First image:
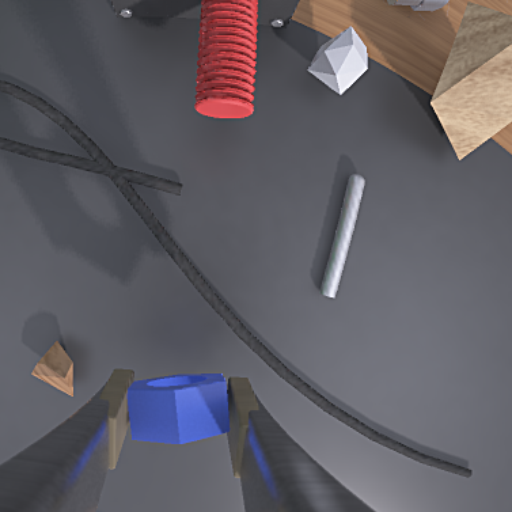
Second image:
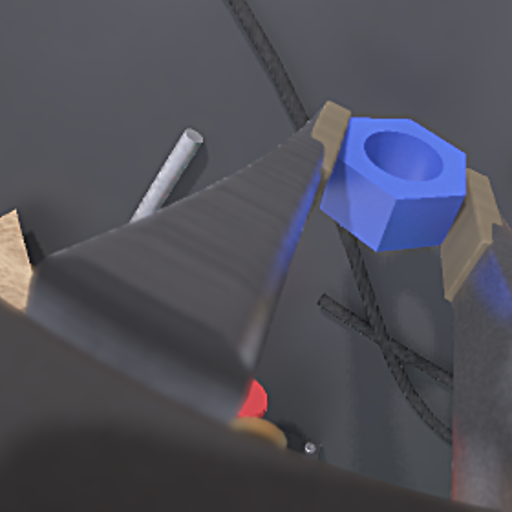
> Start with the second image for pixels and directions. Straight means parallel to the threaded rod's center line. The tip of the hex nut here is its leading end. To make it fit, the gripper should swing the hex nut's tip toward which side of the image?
Left
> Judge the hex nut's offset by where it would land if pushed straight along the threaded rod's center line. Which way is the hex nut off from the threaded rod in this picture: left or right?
right
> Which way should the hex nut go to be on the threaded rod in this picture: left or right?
left
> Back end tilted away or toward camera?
toward
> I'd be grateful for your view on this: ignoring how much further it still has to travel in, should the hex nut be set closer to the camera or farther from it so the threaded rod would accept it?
farther
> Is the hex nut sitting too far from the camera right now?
No
